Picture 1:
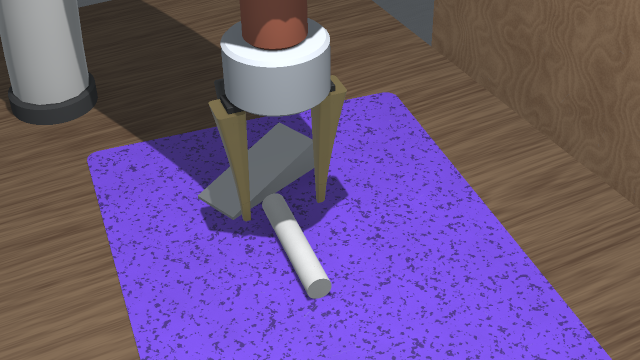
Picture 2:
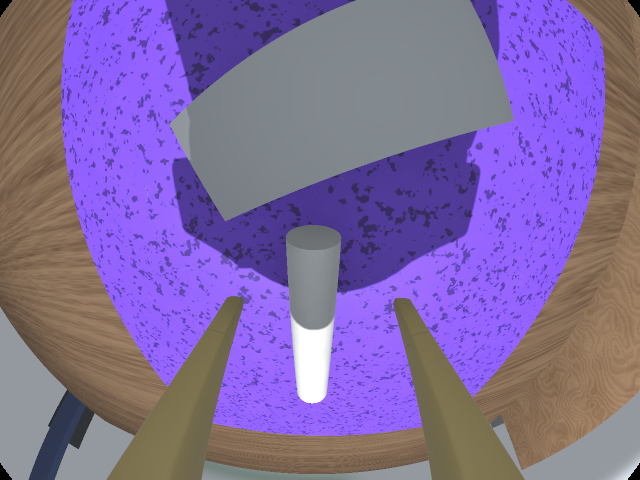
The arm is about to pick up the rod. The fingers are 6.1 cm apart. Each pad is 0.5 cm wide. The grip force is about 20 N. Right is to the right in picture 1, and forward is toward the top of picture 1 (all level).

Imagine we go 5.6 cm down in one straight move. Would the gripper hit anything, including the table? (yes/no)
yes
